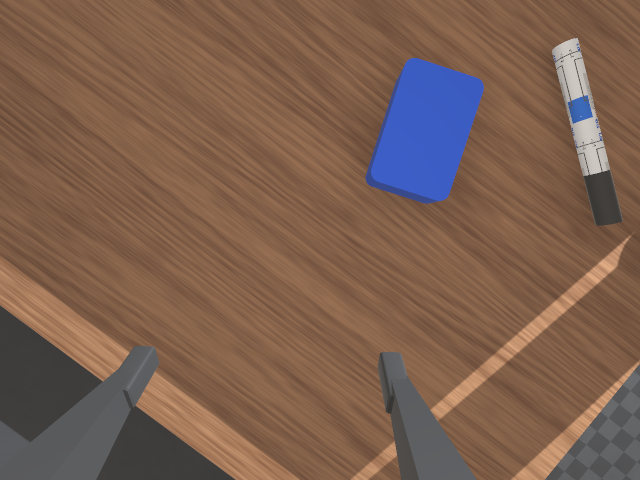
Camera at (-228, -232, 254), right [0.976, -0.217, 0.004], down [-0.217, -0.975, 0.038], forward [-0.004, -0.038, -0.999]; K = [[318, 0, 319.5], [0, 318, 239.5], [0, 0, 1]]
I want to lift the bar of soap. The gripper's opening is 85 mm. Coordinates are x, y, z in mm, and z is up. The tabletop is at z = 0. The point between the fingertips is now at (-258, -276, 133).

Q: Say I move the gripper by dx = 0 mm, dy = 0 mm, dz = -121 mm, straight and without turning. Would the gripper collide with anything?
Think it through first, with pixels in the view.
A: Path of the gripper's tip: (268, 357) to (293, 293)
Height above the table: 133 mm to 12 mm
Nothing is in the way.
Answer: No.
